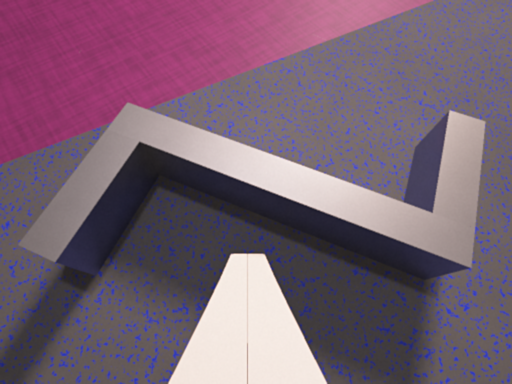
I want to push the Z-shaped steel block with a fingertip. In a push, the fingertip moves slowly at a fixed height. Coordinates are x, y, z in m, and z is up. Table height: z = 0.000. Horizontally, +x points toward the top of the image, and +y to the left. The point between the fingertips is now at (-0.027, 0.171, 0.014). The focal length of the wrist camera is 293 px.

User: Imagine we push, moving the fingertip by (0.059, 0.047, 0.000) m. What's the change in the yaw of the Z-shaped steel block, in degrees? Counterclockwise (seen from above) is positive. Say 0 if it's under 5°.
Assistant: -8

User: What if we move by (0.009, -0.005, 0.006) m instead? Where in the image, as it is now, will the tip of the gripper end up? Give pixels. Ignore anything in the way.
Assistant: (260, 234)
